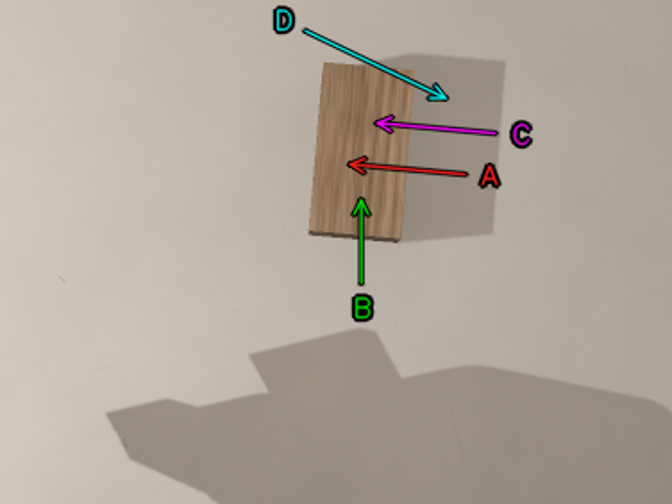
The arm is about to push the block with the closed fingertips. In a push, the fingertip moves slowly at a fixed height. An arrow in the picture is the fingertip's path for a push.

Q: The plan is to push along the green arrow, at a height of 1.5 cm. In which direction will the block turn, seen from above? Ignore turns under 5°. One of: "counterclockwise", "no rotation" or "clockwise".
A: no rotation
